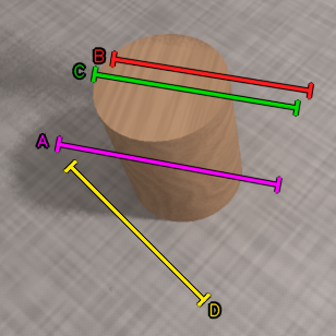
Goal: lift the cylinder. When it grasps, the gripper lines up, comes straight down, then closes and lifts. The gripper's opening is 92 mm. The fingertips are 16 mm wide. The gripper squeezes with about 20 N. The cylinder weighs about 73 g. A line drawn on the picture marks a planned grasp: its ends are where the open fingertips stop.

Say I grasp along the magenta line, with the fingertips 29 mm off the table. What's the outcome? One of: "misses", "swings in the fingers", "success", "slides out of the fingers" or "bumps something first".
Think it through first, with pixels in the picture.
Open fingertips: (58, 144) and (278, 184)
Way in: clear.
The fingers overlap it by 34 mm from their tips.
Width at the pads: 47 mm
Once gripped, the pads press on it about 15° from head-on.
Weight: about 73 g
Center of mass: (176, 133), 14 mm horizontally from the middle of where it's gripped
The pads can hold that.
Answer: success
